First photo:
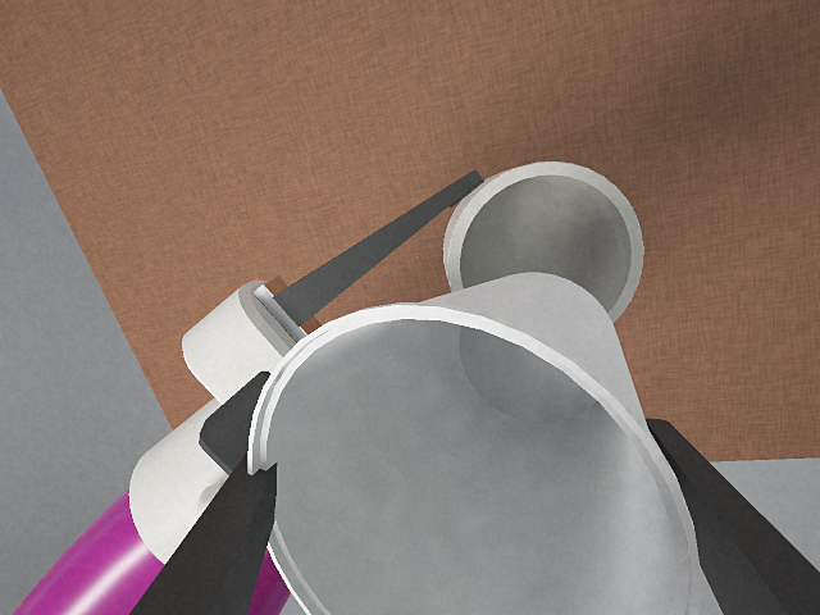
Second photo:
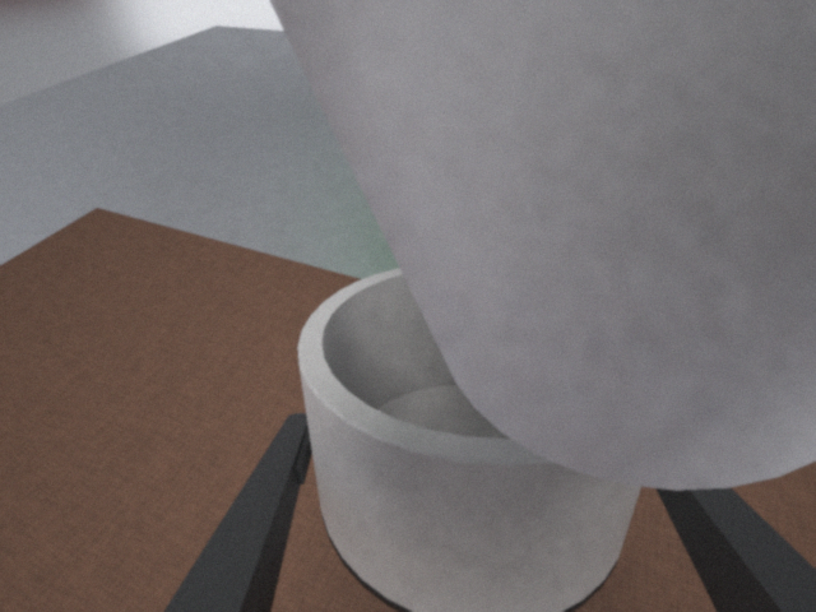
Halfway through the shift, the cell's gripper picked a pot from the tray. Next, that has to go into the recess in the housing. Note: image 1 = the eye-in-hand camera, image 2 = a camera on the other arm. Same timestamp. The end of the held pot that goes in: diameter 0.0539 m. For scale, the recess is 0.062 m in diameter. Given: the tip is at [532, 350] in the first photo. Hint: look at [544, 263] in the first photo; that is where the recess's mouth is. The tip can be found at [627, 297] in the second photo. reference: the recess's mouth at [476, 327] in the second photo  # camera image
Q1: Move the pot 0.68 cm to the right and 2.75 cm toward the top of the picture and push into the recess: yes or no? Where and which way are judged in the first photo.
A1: No. Tilt the pot's rear end 22 degrees to the right, pivoting on its tip. Then make that move, and slide it straight in.
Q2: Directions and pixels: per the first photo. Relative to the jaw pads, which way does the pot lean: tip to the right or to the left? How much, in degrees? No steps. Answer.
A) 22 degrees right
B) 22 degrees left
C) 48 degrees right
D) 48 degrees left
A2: A
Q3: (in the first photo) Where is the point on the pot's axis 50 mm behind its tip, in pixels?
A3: [498, 411]
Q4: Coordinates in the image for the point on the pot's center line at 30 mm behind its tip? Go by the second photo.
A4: [652, 78]
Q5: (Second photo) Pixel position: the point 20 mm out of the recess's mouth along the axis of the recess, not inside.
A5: [483, 232]
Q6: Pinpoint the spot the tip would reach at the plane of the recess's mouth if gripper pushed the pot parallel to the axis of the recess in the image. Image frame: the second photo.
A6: [603, 399]
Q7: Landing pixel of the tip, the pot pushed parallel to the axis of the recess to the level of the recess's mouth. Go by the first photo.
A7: [521, 335]
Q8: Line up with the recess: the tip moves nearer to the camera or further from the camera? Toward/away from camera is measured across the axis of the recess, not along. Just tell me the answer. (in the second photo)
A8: Further
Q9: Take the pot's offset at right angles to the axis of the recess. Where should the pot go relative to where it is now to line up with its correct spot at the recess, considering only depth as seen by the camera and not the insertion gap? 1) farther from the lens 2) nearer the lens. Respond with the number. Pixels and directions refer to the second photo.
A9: 1
